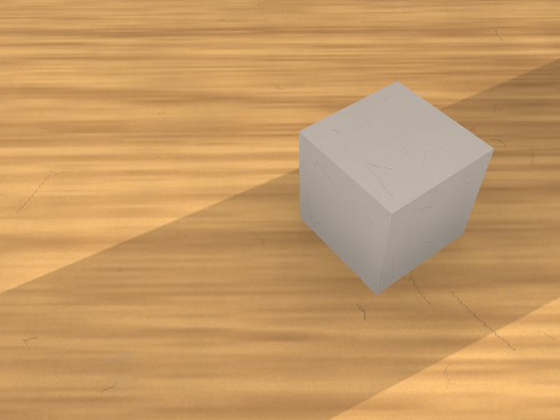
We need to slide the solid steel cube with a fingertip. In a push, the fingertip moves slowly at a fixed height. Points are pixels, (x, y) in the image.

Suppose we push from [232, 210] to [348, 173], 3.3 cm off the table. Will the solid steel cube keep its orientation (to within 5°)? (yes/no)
yes
